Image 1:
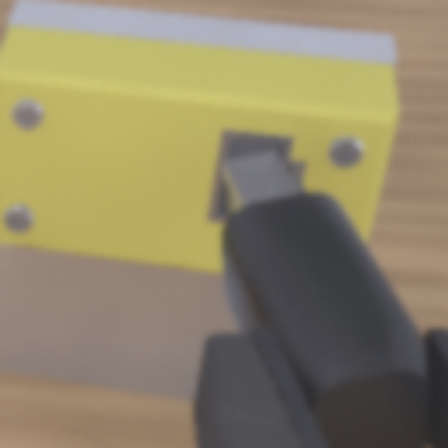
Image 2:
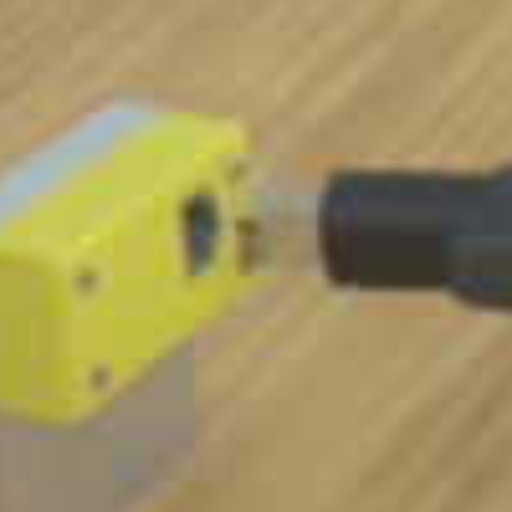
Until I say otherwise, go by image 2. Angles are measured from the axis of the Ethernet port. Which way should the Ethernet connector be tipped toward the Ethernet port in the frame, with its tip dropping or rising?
rising

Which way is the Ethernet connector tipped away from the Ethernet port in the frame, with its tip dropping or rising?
dropping

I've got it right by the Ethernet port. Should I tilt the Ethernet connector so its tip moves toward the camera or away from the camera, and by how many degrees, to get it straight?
Tip away from the camera, 13.4°

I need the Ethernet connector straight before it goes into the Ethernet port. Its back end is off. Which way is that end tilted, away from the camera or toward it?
Away from the camera.

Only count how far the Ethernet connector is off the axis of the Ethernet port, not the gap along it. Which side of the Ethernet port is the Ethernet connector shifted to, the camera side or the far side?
The camera side, 0.9 mm.

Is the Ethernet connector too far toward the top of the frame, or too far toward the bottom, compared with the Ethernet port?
Too far toward the top

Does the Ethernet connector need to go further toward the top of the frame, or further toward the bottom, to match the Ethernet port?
Further toward the bottom

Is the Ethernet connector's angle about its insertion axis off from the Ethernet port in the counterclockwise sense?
Yes.
